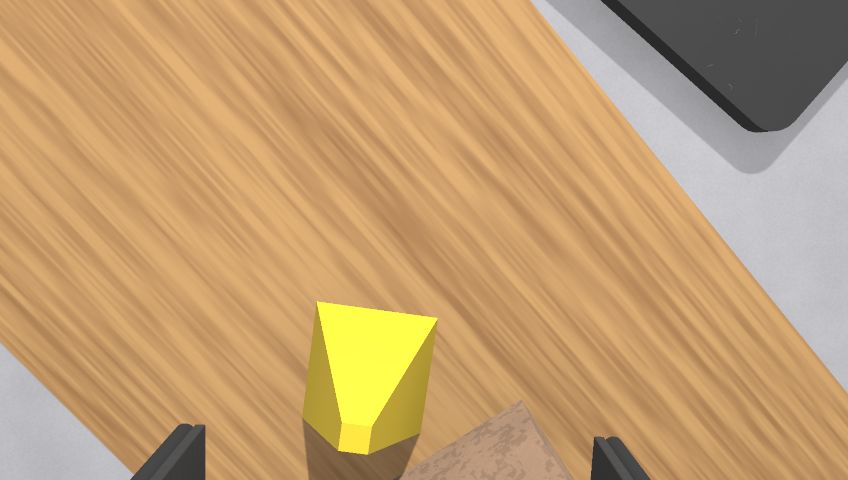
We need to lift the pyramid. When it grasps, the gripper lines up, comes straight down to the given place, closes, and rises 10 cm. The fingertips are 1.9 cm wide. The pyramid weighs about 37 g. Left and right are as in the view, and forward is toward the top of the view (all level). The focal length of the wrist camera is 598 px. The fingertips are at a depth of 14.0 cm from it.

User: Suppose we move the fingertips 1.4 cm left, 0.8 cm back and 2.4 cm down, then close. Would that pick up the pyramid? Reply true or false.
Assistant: true

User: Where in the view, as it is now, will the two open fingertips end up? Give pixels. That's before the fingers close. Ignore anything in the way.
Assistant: [184, 445] and [512, 455]
